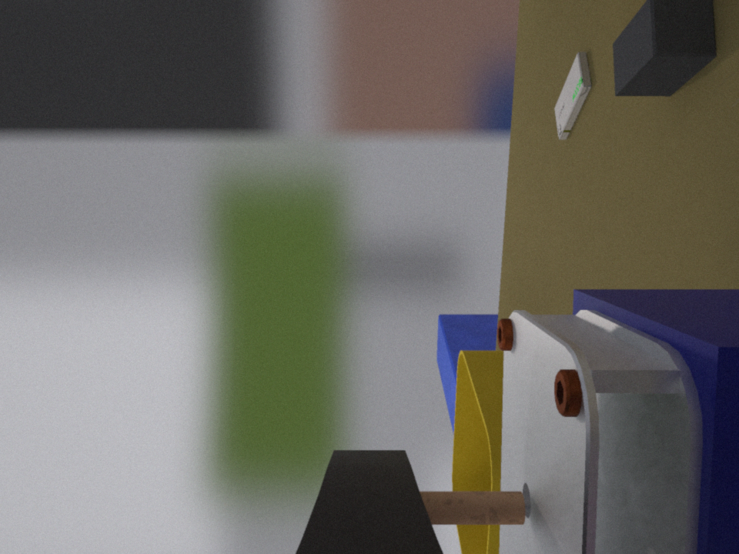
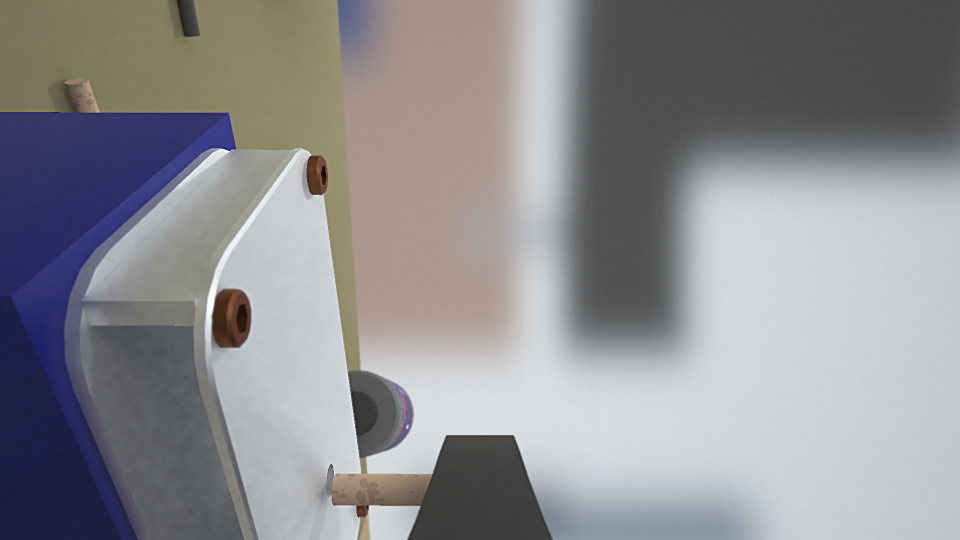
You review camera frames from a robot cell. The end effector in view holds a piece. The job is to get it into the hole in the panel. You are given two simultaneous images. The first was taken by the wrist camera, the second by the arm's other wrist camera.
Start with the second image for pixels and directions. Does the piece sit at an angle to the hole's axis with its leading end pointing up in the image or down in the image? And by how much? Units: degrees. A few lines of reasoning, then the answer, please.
Leading end at (335, 489)
10 mm back along its center line: (392, 489)
If it were straight, that would be at (392, 489)
The difference has a component of 0.2 px down in the image
At about 6.08 px/mm, that's 0.2 / 6.08 = 0.0 mm
Its tail end leans asin(0.0 / 10) = 0° that way
Answer: 0 degrees
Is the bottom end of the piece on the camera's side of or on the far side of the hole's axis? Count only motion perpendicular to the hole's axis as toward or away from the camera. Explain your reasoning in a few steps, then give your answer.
The second image: leading end at (335, 489), hole at (330, 480)
The first image: leading end at (521, 507), hole at (526, 500)
Let g be the gap along the axis, d the offset away from the second image's camera, and s the offset downward in the second image
s ≈ 1.5 mm
In the second image it looks 0.9 mm out along the axis: 0.98 g + 0.22 d = 0.9
In the first image it looks 1.2 mm across the axis (down is positive): -0.96 d - 0.27 s = 1.2
Solving: g = 1.3 mm, d = -1.7 mm
Answer: Camera's side
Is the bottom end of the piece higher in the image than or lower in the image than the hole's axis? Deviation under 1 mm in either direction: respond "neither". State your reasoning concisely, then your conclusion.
Leading end at (335, 489), hole at (330, 480)
Gap along the axis ≈ 1.3 mm
Pushed straight in, it lands at (327, 489)
Its miss has a component of 8.8 px down in the image
Scale that way ≈ 6.02 px/mm
Offset = 8.8 / 6.02 = 1.5 mm
Answer: Lower
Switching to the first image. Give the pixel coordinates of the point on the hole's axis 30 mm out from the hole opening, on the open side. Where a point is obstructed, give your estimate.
(349, 500)
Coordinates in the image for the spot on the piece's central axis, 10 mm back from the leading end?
(461, 507)
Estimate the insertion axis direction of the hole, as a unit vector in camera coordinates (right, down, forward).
[1.00, 0.00, 0.00]
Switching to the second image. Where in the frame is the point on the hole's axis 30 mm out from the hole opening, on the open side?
(499, 480)
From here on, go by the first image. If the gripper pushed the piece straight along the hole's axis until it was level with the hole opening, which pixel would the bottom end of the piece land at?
(529, 507)
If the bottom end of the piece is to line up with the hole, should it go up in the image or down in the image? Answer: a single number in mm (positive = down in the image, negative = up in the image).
-1.2
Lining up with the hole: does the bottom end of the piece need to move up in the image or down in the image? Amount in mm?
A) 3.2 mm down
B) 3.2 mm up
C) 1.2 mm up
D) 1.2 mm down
C
